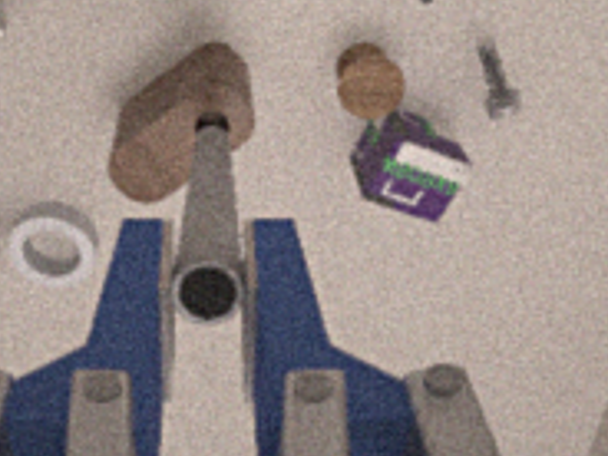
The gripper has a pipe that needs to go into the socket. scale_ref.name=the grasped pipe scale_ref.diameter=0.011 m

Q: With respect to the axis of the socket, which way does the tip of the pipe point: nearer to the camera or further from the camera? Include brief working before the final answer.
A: If it were straight, the pipe would be seen about 29° from end-on
It's seen about 10° from end-on
Its back end leans 29 - 10 = 19° nearer to the camera, so its tip points further from the camera
So: further
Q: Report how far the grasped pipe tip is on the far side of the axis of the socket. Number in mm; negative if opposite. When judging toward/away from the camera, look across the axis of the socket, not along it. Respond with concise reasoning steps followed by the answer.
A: Tip at (212, 143), socket at (212, 127)
Gap along the axis ≈ 17.3 mm
Pushed straight in, it lands at (212, 118)
Its miss has a component of 8.5 px nearer to the camera
Scale that way ≈ 2.7 px/mm
Offset = 8.5 / 2.7 = 3.1 mm
So: -3.1
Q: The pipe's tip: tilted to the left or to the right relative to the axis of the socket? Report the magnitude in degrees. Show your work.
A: Tip at (212, 143)
50 mm back along its center line: (211, 179)
If it were straight, that would be at (213, 237)
The difference has a component of 1.5 px to the left
At about 4.06 px/mm, that's 1.5 / 4.06 = 0.4 mm
Its back end leans asin(0.4 / 50) = 0° that way
So: 0°
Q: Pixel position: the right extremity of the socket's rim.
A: (230, 126)
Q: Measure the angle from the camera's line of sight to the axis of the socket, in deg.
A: 27
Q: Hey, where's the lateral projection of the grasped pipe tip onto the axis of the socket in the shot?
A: (212, 152)
